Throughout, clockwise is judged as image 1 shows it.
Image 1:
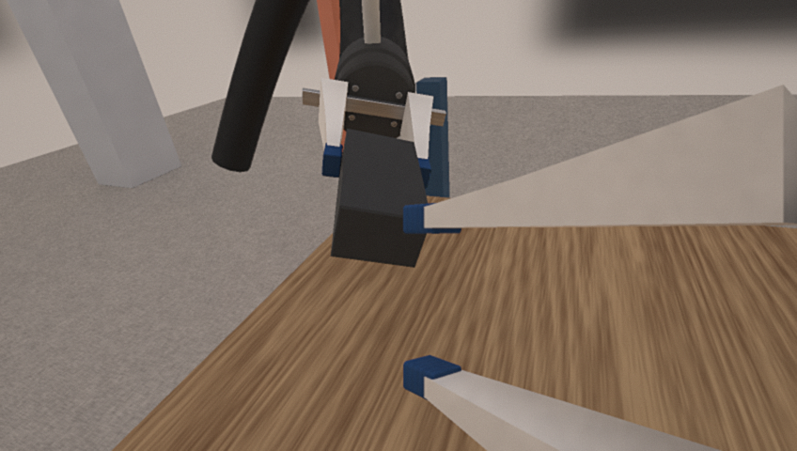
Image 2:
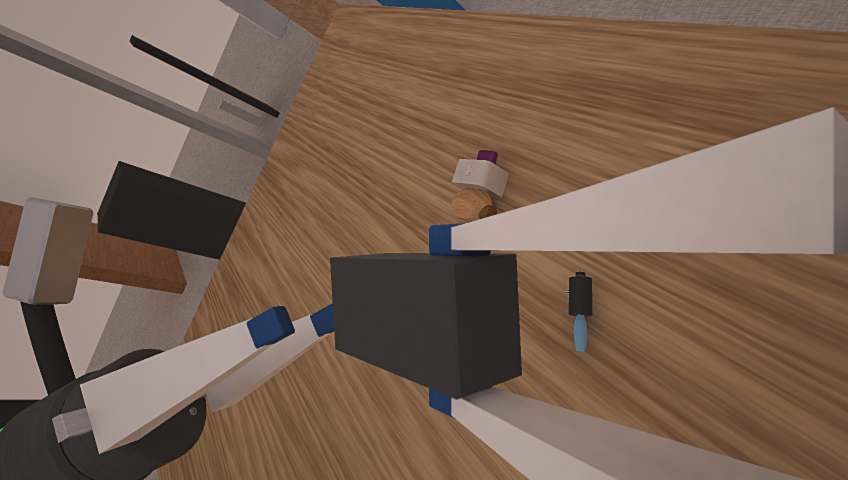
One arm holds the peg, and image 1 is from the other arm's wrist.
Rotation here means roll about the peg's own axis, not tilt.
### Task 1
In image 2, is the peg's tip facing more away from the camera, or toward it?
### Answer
Away
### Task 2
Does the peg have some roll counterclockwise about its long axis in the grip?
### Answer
No
